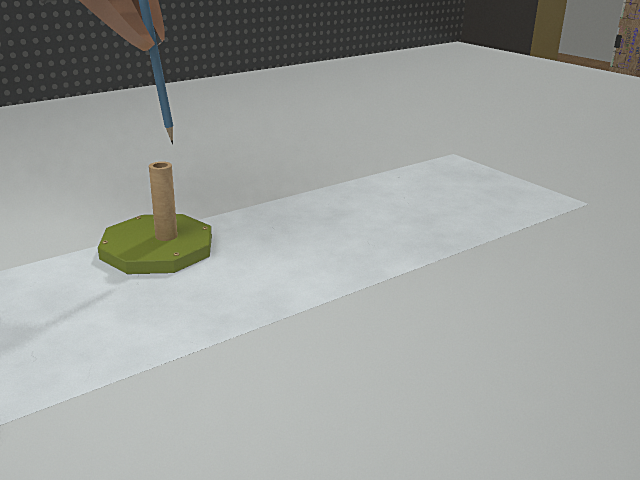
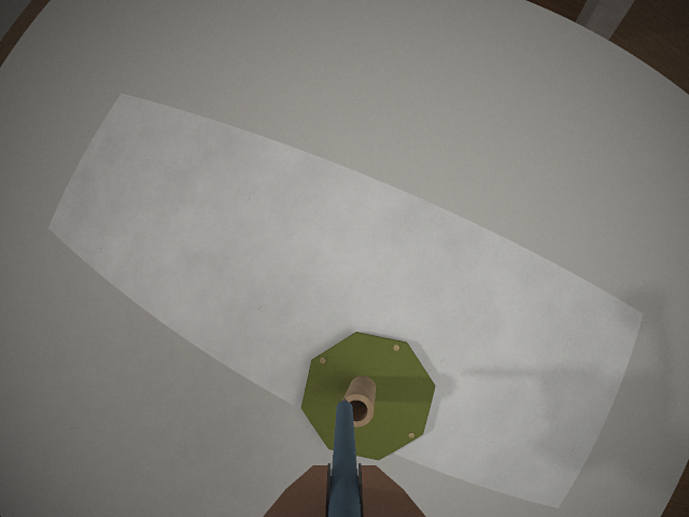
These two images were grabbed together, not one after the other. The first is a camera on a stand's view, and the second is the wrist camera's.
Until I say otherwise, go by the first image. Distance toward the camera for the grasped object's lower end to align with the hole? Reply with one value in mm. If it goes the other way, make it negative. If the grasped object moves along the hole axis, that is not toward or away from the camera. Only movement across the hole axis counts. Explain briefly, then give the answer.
The first image: leading end at [172, 144], hole at [160, 165]
The second image: leading end at [344, 398], hole at [356, 410]
Let g be the gap along the axis, d the offset away from the first image's camera, and s the offset to the right in the first image
s ≈ 12.2 mm
In the first image it looks 17.5 mm out along the axis: 0.94 g + 0.34 d = 17.5
In the second image it looks -4.7 mm out along the axis: 0.27 g + 0.79 d - 0.55 s = -4.7
Solving: g = 20.2 mm, d = -4.4 mm
Answer: -4.4

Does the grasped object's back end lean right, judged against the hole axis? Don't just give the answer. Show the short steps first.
Leading end at [172, 144]
50 mm back along its center line: [161, 88]
If it were straight, that would be at [168, 87]
The difference has a component of 7.0 px left
At about 1.22 px/mm, that's 7.0 / 1.22 = 5.7 mm
Its back end leans asin(5.7 / 50) = 7° that way, so its leading end points right
Answer: no

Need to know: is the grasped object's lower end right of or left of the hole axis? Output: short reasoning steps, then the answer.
Leading end at [172, 144], hole at [160, 165]
Gap along the axis ≈ 20.1 mm
Pushed straight in, it lands at [174, 166]
Its miss has a component of 14.1 px right
Scale that way ≈ 1.15 px/mm
Offset = 14.1 / 1.15 = 12.3 mm
Answer: right
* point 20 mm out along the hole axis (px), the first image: [158, 143]
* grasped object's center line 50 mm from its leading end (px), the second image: [344, 434]
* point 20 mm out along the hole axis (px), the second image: [353, 420]
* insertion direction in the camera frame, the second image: [0.10, 0.18, 0.98]
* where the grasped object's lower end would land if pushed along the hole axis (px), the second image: [348, 390]

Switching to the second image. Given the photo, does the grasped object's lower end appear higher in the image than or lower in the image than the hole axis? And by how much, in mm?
higher, 12.0 mm

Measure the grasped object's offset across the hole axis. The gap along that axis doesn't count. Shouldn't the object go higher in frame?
No
